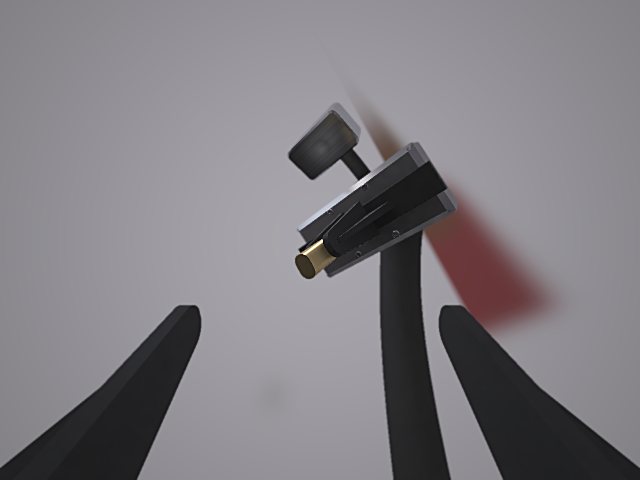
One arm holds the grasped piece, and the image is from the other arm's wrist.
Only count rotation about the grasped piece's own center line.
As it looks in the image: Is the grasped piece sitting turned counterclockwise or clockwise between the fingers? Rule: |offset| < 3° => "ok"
Clockwise
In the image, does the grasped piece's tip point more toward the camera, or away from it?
Toward
